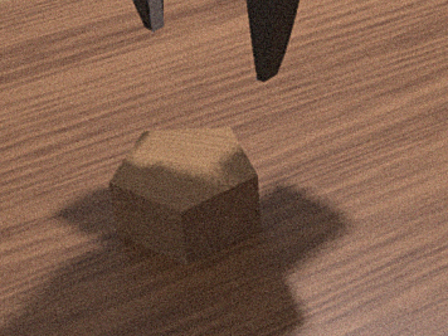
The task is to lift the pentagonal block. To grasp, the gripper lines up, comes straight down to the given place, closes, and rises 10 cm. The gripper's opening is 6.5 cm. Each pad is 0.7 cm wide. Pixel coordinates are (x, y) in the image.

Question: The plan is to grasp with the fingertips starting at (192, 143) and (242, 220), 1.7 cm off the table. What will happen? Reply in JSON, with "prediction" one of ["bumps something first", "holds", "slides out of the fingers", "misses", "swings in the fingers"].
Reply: {"prediction": "holds"}
